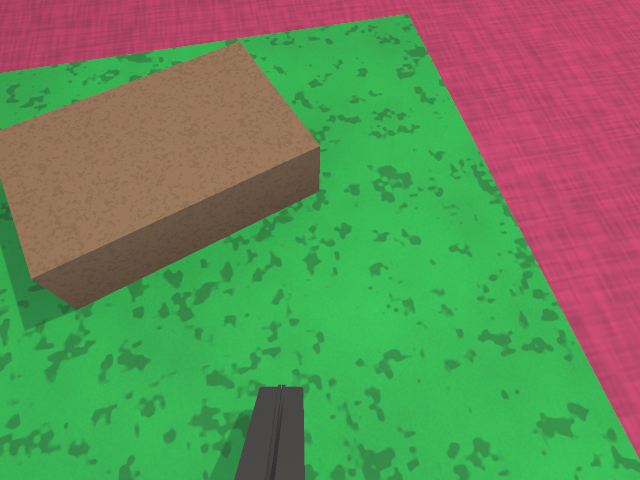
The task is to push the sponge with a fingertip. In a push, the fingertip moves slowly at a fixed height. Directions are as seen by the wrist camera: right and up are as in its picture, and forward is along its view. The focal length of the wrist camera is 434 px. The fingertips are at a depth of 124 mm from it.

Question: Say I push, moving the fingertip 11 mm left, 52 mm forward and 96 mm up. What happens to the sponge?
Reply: It slides, and turns counterclockwise by about 35° (seen from above).
